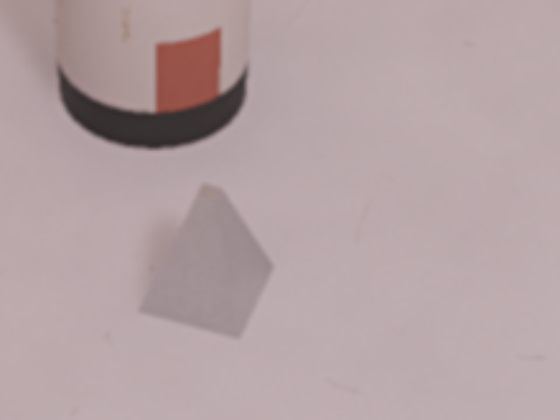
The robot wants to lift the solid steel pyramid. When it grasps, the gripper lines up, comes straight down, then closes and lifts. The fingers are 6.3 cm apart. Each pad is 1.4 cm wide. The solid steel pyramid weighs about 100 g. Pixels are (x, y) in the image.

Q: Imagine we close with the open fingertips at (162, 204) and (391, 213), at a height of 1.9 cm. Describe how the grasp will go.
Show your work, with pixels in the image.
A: Way in: clear.
The fingers overlap it by 1.1 cm from their tips.
They meet a corner or a slope.
That's too steep for friction to hold.
Answer: It slips out as the fingers close.
